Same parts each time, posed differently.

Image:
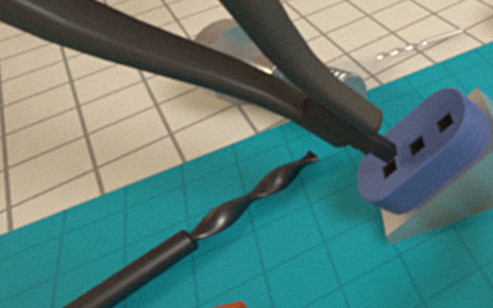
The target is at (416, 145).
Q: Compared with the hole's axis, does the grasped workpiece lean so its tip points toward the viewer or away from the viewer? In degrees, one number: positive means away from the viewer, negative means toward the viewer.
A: -4

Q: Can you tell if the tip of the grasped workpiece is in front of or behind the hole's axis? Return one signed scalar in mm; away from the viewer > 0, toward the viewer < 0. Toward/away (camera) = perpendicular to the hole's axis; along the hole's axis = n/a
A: 3.3
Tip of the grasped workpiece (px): (391, 154)

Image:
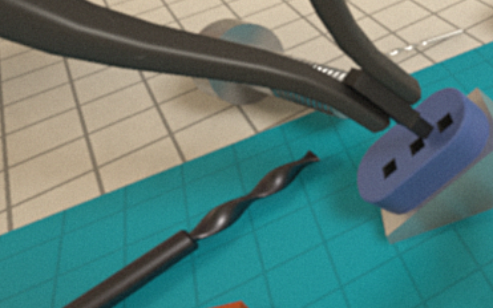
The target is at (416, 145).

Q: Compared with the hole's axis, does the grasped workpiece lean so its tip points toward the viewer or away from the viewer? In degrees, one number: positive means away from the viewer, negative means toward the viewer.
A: -1

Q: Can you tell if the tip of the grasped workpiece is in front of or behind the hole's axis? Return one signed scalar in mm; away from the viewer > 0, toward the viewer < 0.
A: -2.7
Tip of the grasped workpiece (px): (426, 132)

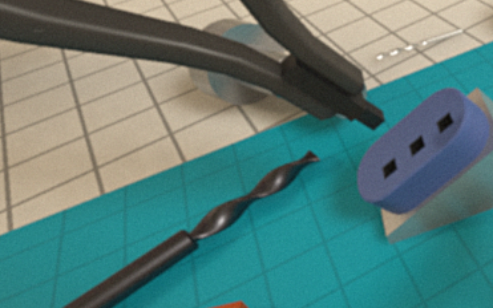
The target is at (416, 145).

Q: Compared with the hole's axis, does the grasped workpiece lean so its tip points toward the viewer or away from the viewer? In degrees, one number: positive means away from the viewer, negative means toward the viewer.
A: 0

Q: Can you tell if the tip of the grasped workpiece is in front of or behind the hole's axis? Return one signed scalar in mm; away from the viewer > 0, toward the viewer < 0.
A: 0.0
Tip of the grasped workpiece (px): (378, 121)

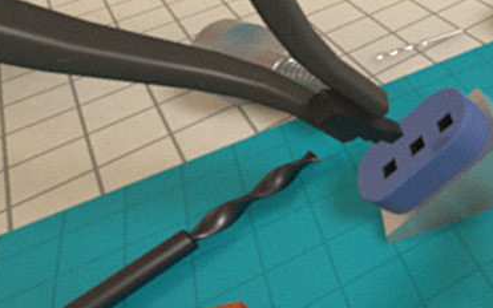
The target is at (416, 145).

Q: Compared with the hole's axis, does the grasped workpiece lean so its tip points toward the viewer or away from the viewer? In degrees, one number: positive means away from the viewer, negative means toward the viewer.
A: 20

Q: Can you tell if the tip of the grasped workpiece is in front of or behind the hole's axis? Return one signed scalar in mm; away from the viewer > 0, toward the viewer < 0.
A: -3.8
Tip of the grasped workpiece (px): (395, 133)

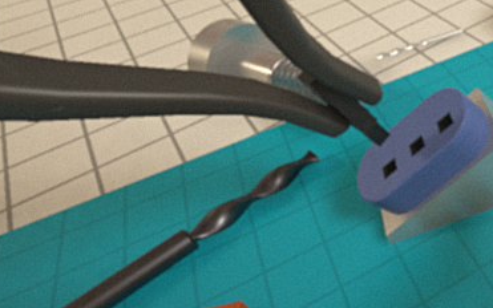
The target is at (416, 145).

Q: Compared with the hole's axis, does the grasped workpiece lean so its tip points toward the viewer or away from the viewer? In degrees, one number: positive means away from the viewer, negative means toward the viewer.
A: 5

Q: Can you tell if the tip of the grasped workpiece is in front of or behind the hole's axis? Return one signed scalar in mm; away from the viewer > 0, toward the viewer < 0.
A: 1.3
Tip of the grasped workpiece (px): (381, 138)

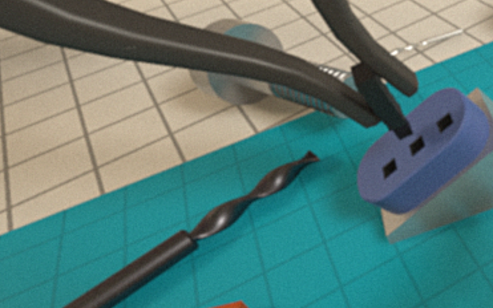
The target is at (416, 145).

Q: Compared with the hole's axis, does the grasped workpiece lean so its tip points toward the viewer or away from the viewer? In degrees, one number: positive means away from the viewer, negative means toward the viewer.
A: 17

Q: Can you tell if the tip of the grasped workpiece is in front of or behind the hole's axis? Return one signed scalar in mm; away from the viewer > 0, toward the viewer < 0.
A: 3.5
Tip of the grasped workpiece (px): (405, 132)

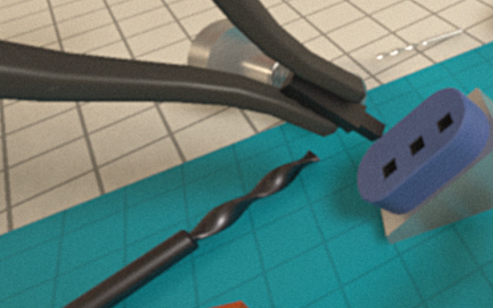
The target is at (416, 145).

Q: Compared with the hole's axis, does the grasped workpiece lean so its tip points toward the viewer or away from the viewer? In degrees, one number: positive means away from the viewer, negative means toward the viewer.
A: -8

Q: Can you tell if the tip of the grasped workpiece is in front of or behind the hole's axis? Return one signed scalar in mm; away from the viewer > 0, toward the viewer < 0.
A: 3.7
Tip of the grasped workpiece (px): (379, 133)

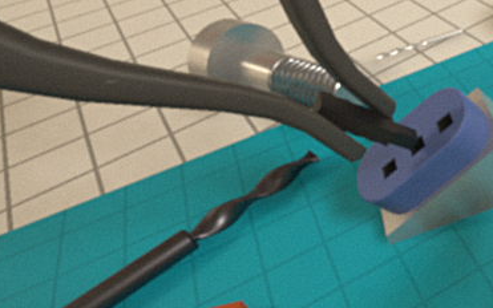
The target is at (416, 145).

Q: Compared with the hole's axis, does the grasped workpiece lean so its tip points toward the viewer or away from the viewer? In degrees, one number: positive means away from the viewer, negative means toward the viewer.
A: -10

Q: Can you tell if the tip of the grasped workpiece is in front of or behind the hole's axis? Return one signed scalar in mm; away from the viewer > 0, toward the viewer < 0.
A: -2.5
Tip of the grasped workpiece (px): (413, 140)
